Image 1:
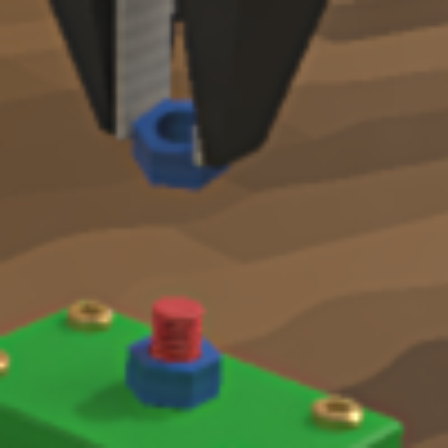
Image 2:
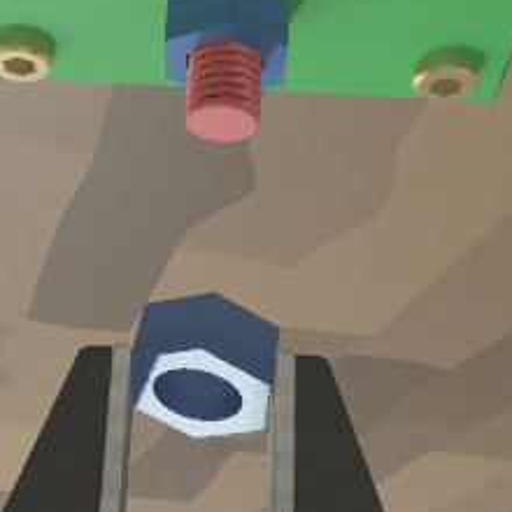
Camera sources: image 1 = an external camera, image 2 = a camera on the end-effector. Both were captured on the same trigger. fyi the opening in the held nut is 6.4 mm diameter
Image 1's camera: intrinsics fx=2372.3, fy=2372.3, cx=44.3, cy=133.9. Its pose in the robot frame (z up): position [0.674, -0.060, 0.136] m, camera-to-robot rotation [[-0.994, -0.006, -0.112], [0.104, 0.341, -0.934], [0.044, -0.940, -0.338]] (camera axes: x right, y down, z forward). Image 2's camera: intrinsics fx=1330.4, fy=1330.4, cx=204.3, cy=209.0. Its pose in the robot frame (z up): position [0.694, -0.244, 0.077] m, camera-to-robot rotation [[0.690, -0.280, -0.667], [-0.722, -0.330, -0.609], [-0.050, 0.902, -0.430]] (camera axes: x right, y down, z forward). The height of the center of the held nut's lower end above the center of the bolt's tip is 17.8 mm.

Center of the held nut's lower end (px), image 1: (182,163)
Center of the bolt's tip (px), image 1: (178,306)
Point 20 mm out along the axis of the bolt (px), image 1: (189,142)
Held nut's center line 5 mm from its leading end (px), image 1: (182,127)
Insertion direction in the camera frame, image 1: [-0.04, 0.94, 0.34]
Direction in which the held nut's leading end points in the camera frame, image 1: [0.02, 0.80, 0.60]
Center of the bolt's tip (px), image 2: (222,124)
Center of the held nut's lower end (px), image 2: (211,335)
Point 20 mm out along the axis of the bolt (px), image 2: (209,370)
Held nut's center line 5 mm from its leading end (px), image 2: (197,394)
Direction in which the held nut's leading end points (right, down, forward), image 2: [0.19, -0.74, 0.65]
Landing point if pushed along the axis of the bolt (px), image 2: (222,117)
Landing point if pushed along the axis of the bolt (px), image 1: (172,309)

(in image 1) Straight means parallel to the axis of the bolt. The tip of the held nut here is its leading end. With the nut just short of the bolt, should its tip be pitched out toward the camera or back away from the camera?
Out toward the camera

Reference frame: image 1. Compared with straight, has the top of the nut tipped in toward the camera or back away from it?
It has tipped 17 degrees in toward the camera.

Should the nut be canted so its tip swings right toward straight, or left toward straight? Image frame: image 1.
Left

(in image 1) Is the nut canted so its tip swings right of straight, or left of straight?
Right

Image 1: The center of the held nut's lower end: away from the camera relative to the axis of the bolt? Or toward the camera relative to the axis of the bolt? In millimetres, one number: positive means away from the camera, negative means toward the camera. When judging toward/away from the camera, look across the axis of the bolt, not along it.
-0.9

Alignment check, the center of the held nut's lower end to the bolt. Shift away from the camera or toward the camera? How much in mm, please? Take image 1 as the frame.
Away, 0.9 mm

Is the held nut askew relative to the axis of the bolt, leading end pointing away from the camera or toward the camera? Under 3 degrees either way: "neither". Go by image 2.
Away

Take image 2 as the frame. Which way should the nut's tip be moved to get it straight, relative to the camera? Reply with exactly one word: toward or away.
toward

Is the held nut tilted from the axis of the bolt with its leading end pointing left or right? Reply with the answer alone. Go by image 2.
Right

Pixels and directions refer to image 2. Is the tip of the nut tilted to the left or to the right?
The tip is tilted to the right.
